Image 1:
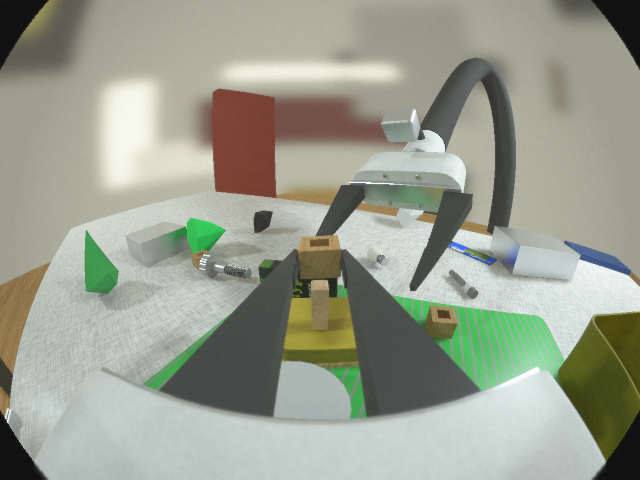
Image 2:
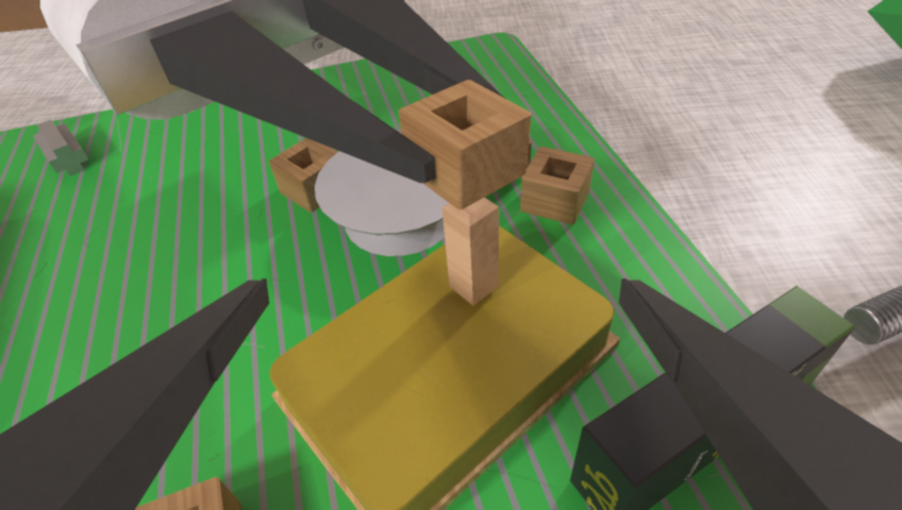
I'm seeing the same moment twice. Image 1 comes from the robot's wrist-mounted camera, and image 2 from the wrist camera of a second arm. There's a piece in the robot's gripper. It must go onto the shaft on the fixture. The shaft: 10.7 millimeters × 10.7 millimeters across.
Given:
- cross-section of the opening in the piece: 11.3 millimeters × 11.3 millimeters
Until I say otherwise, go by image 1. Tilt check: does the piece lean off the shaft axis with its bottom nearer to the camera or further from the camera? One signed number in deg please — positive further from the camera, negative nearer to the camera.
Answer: 0
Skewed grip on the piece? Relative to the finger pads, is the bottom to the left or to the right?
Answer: right
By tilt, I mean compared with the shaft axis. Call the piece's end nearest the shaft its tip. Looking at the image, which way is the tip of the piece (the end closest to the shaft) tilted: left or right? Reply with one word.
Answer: right
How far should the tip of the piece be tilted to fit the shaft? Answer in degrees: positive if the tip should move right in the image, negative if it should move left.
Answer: -3°
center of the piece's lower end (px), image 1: (320, 269)
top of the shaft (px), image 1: (319, 282)
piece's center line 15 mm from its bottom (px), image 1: (319, 245)
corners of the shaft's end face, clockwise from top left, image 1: (314, 280), (325, 279), (325, 285), (314, 285)
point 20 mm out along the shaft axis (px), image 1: (319, 253)
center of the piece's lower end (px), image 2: (464, 171)
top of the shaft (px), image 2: (470, 201)
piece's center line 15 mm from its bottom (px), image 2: (464, 119)
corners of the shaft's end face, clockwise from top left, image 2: (451, 202), (470, 189), (488, 201), (469, 214)
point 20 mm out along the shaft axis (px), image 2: (467, 138)
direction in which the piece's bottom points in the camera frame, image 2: [0.03, 0.71, 0.70]
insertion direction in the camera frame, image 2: [0.07, 0.68, 0.73]
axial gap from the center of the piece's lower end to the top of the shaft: 10.1 mm
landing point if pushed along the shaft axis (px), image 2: (466, 201)
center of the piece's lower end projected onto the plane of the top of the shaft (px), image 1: (320, 283)
